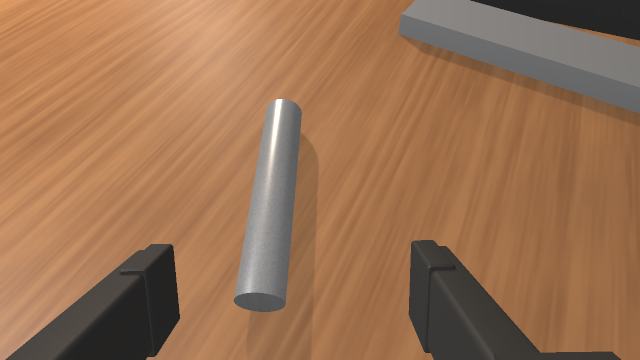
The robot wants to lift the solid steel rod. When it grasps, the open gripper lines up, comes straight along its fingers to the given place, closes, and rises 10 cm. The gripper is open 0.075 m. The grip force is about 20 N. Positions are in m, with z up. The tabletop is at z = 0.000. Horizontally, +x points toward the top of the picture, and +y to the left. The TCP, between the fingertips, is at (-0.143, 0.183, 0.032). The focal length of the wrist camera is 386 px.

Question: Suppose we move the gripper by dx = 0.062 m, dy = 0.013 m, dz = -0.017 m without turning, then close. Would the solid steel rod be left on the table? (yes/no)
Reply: no

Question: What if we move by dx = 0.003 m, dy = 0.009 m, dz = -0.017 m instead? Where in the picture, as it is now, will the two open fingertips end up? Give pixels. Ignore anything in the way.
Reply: (167, 294) and (374, 291)

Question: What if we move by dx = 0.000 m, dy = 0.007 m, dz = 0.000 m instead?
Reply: (156, 282) and (388, 279)

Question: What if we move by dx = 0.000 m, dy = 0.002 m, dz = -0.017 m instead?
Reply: (185, 302) and (394, 299)

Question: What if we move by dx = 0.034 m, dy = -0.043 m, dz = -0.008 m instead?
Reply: (312, 207) and (503, 205)

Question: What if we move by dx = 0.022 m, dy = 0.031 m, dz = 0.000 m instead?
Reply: (105, 223) and (313, 220)

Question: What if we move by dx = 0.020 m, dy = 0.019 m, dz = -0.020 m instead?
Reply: (155, 254) and (345, 251)
